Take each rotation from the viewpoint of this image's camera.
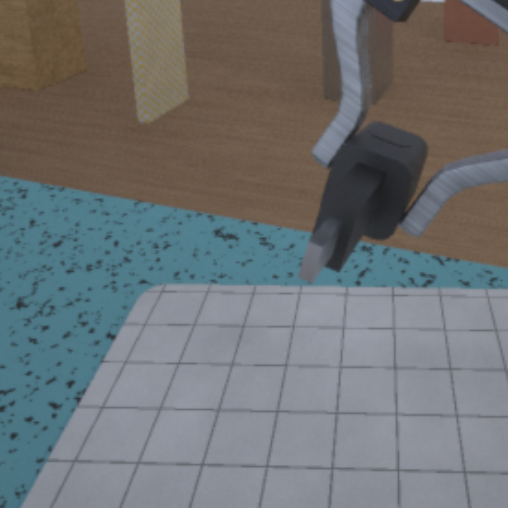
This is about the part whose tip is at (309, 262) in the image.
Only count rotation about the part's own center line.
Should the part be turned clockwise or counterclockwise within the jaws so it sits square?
Clockwise
